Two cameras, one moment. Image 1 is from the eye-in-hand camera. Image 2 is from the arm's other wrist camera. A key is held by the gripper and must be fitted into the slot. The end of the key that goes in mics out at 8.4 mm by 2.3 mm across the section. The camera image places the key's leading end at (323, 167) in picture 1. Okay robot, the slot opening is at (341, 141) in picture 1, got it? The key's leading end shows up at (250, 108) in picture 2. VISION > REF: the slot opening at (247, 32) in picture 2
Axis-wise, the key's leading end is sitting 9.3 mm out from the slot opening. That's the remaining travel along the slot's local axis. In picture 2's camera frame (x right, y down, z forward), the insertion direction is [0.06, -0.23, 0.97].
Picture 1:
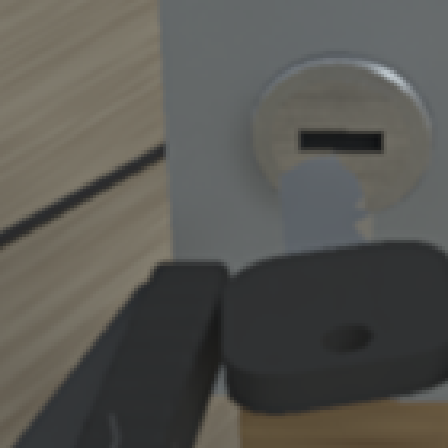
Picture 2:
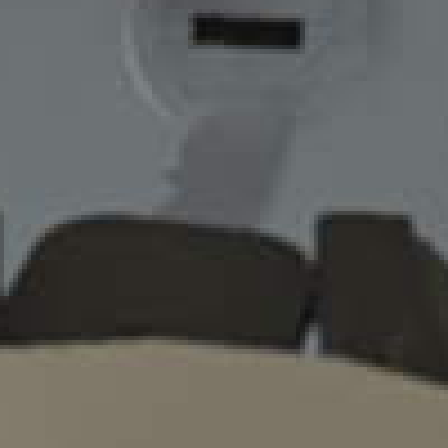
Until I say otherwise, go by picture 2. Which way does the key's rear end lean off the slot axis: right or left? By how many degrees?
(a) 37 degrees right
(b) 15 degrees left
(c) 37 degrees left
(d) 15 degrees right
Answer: b
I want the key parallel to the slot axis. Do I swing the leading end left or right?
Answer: left
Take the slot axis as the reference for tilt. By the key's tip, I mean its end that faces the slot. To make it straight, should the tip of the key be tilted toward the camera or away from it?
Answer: The tip should be tilted 7° away from the camera.
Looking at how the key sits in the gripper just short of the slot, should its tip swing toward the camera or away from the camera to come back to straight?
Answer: Its tip should swing 7° away from the camera.
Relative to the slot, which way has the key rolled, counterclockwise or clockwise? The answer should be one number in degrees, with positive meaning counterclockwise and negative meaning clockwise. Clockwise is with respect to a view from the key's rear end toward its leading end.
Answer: 3
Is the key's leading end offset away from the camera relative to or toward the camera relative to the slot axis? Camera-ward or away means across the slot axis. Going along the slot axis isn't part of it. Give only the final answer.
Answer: away
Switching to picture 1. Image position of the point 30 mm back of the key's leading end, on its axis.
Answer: (344, 327)
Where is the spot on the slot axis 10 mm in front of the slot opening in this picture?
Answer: (323, 199)
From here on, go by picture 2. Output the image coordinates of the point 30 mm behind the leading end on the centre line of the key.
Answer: (151, 326)
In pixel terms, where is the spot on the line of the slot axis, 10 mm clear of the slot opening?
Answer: (252, 72)
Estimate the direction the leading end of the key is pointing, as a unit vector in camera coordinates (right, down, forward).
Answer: [0.29, -0.37, 0.88]
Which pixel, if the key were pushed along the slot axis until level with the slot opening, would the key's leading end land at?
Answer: (246, 69)
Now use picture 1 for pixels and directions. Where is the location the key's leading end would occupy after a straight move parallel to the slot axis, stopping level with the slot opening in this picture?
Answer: (339, 115)
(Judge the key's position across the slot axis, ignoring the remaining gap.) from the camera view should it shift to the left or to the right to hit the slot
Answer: to the right
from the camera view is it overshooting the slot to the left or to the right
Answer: to the left
